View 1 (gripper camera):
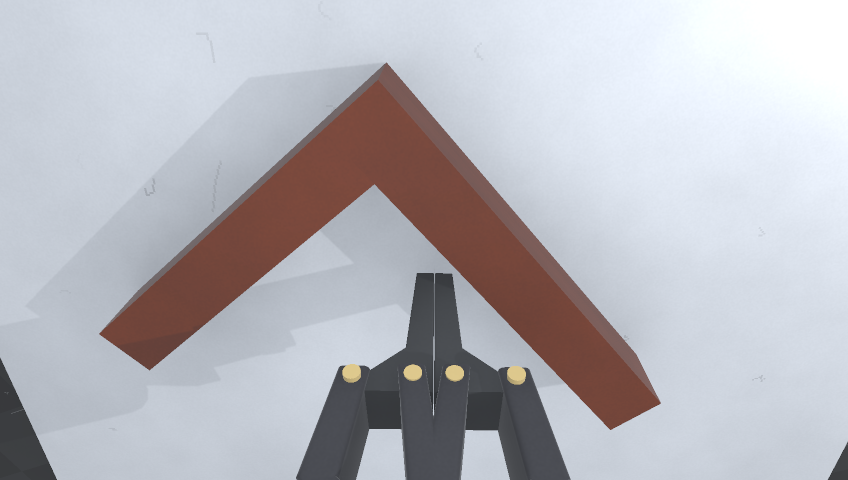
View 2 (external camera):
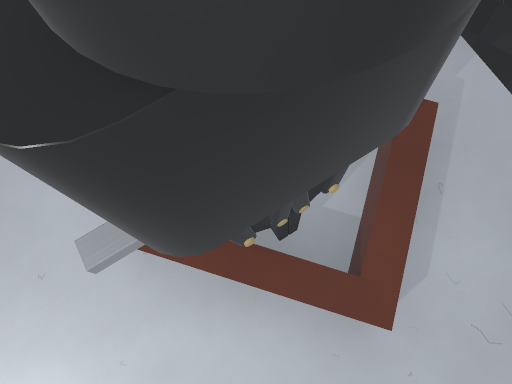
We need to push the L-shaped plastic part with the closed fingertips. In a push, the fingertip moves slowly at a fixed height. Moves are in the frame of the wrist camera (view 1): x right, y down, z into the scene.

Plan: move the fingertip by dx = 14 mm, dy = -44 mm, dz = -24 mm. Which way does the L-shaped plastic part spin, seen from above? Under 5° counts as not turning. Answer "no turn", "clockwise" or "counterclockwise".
counterclockwise
